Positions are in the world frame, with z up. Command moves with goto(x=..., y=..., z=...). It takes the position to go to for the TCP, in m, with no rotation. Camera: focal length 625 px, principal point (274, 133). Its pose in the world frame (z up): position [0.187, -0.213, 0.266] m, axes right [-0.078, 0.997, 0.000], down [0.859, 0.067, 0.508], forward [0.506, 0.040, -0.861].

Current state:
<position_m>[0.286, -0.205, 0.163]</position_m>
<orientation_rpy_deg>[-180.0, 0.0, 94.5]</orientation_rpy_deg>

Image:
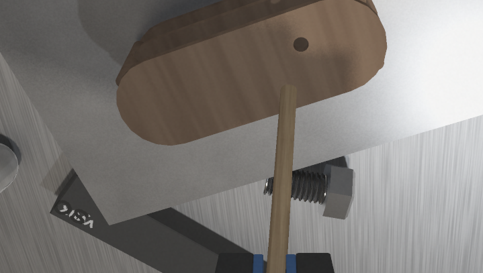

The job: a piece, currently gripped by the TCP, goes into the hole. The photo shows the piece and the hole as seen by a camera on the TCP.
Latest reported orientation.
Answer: [-180.0, 0.0, 94.5]
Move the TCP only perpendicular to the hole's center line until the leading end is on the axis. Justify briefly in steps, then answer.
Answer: Now at [0.286, -0.205, 0.163]
Move by [-0.001, 0.005, 0.000]
x: 0.286 - 0.001 = 0.285
y: -0.205 + 0.005 = -0.200
z: 0.163 + 0.000 = 0.163
=> goto(x=0.285, y=-0.200, z=0.163)
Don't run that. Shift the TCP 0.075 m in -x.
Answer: goto(x=0.211, y=-0.205, z=0.163)
